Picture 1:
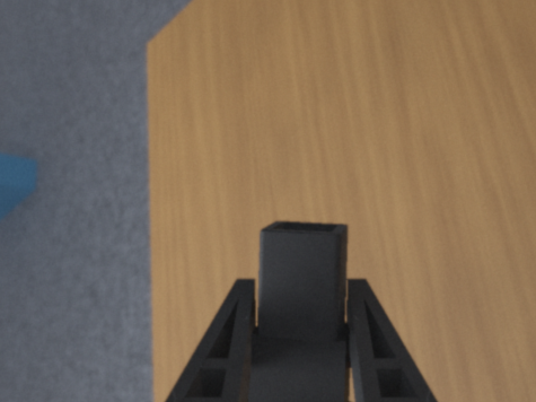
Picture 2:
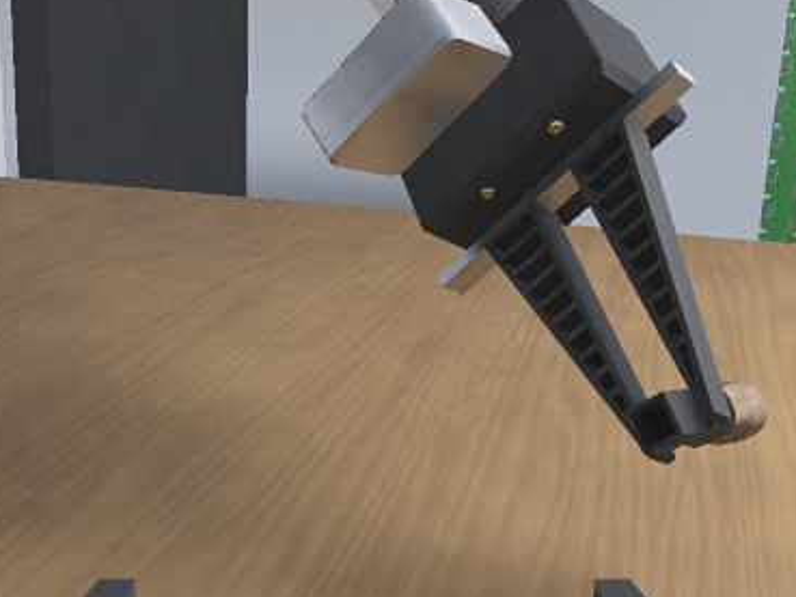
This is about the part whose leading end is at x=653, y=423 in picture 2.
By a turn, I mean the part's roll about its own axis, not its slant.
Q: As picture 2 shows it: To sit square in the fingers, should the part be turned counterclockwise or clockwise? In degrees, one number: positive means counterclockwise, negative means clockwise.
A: +10
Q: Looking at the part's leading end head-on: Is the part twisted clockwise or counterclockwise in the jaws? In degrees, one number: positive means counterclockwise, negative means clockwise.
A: -10
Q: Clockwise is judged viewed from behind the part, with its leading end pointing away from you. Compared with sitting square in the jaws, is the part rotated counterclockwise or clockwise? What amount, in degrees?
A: Counterclockwise, 10°
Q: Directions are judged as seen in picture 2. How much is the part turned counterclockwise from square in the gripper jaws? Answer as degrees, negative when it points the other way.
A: -10
